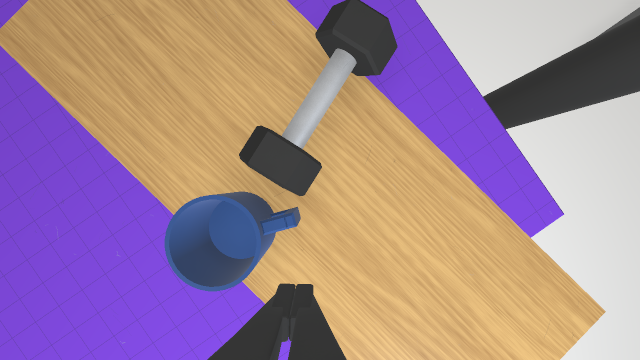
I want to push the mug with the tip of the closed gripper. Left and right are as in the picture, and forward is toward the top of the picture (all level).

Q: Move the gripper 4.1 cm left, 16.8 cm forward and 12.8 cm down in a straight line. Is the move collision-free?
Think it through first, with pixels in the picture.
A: Path of the gripper's tip: (295, 293) to (259, 61)
Height above the table: 17.9 cm to 5.1 cm
Nothing is in the way.
Answer: Yes
